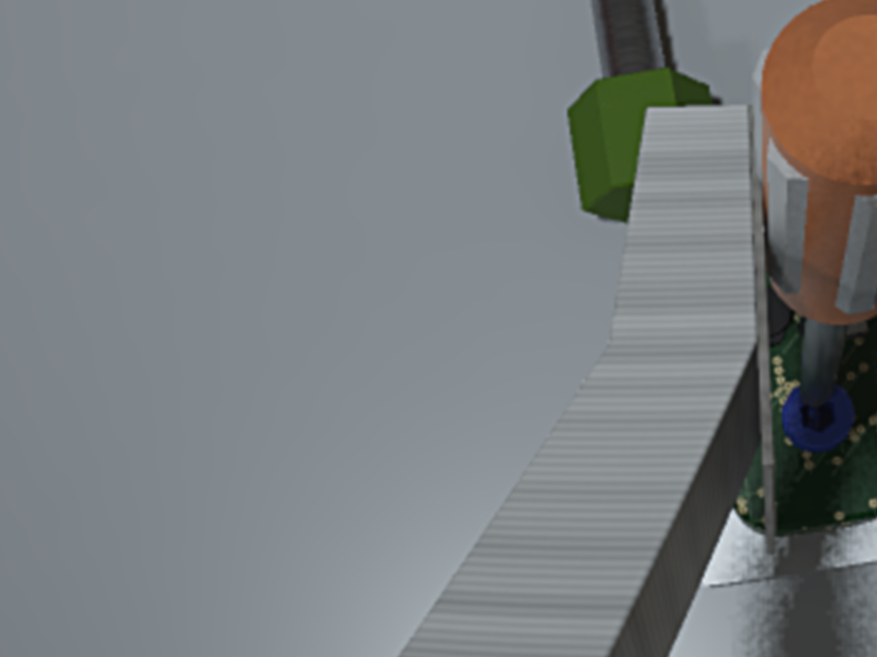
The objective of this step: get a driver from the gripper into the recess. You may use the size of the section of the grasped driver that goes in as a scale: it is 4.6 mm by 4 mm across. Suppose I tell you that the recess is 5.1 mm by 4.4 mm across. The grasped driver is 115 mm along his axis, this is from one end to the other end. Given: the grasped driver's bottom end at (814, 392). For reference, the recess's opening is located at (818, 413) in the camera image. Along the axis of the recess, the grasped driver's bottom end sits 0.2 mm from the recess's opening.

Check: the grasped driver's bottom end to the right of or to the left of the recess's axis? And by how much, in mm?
left, 0.4 mm
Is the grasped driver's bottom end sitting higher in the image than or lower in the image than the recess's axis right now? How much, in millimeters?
higher, 2.9 mm
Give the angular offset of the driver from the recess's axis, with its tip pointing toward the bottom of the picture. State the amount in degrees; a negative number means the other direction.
1
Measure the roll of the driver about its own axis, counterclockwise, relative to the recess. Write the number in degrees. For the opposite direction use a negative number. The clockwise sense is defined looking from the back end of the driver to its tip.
-6
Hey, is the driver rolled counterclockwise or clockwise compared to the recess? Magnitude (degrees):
clockwise, 6°
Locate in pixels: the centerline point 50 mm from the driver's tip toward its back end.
(828, 314)
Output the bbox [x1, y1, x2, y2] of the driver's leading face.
[799, 377, 829, 407]
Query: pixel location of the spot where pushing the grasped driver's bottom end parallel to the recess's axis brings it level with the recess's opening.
(814, 393)
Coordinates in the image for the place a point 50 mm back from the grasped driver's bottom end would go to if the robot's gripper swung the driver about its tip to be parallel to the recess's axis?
(830, 320)
